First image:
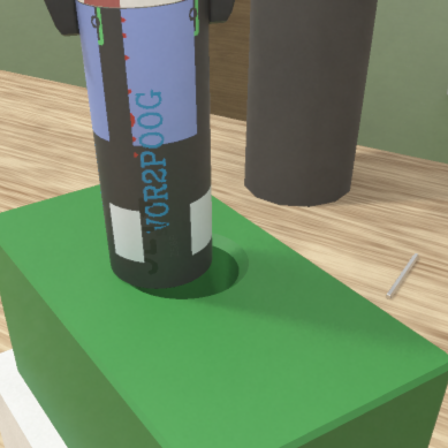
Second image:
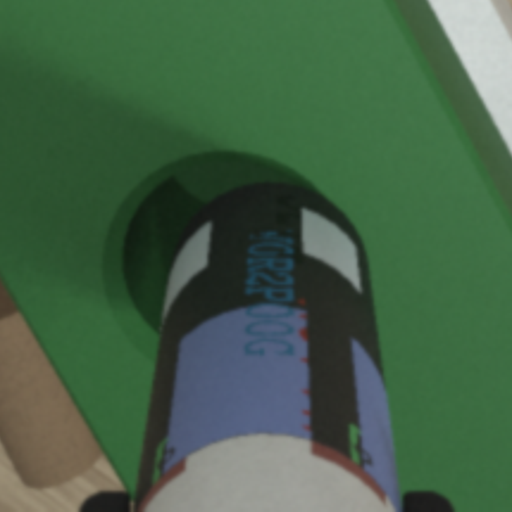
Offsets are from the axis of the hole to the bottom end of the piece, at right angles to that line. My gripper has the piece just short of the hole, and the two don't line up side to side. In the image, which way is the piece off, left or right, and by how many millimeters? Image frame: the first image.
Left, 4.6 mm

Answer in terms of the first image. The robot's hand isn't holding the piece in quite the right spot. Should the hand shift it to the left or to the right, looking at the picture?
It should shift it to the right.

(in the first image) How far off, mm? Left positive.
4.6 mm
